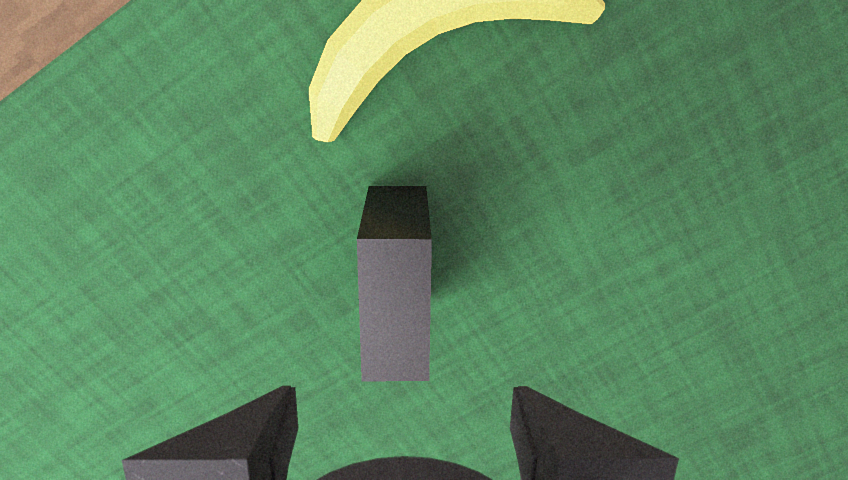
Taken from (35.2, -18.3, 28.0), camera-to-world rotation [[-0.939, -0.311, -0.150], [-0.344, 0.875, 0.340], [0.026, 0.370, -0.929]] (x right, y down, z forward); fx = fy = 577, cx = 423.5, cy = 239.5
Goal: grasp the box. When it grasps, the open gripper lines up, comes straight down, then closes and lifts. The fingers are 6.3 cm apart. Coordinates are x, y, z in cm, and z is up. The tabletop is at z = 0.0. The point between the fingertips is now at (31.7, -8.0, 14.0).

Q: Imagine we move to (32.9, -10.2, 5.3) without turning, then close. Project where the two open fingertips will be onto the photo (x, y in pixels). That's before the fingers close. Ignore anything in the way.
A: (320, 225) and (470, 226)

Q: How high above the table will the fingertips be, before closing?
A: 5.3 cm

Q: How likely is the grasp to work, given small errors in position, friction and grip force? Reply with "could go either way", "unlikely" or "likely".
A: likely

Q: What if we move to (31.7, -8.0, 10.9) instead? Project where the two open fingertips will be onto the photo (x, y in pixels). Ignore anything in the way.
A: (313, 349) and (496, 349)

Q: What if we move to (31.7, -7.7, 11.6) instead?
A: (307, 369) and (495, 369)

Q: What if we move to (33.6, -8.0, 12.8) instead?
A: (244, 366) and (449, 366)

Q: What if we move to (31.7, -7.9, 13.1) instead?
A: (301, 391) and (504, 391)

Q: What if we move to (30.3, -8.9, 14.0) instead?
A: (350, 395) and (565, 395)

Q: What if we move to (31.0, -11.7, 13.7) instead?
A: (358, 303) and (582, 304)

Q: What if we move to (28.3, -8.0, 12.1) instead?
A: (405, 398) and (593, 398)
